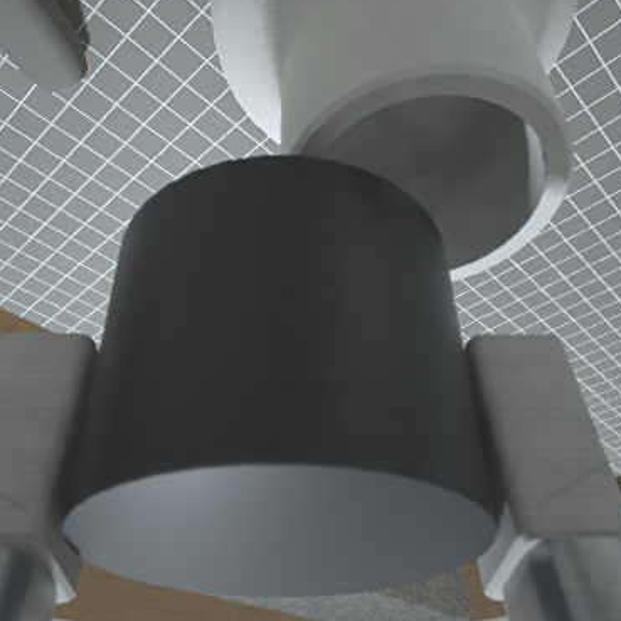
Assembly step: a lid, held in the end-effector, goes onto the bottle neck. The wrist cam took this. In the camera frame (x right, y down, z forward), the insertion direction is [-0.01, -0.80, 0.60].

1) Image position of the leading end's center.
(283, 280)
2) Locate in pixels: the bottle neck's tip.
(424, 199)
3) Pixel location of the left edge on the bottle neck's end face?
(287, 213)
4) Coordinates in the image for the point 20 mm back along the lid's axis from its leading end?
(281, 435)
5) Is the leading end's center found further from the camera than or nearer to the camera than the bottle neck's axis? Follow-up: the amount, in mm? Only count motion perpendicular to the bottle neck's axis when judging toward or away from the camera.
Further, 6.9 mm
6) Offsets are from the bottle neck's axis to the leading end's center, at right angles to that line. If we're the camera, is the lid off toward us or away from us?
away from us
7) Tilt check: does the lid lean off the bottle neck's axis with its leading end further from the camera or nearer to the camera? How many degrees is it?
Nearer, 1°
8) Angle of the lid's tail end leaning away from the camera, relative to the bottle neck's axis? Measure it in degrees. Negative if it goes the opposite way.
1
